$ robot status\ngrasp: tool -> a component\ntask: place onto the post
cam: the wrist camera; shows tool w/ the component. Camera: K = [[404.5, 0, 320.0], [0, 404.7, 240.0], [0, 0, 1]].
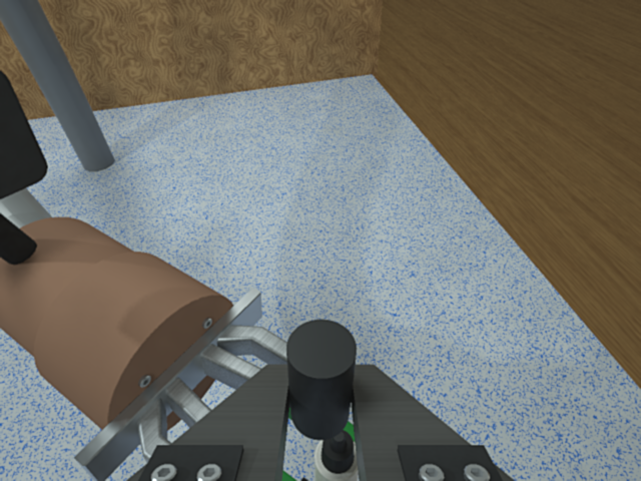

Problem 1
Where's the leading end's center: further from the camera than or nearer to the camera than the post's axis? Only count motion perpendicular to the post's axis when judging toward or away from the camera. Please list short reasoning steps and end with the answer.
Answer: Leading end at (320, 411), post at (338, 436)
Gap along the axis ≈ 20.8 mm
Pushed straight on, it lands at (320, 444)
Its miss has a component of 9.5 px nearer to the camera
Scale that way ≈ 3.2 px/mm
Offset = 9.5 / 3.2 = 3.0 mm
So: nearer
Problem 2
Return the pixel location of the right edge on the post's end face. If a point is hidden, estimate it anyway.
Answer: (344, 436)
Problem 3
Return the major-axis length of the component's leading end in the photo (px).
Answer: 59
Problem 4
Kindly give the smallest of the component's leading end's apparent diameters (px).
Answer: 56
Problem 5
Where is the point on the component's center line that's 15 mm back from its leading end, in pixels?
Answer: (320, 381)
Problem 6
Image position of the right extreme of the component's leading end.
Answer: (349, 412)
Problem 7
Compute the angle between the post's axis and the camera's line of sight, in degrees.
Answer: 25
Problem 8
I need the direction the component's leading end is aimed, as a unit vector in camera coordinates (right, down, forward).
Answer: [-0.01, 0.77, 0.63]
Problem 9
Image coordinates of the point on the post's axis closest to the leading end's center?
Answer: (340, 402)
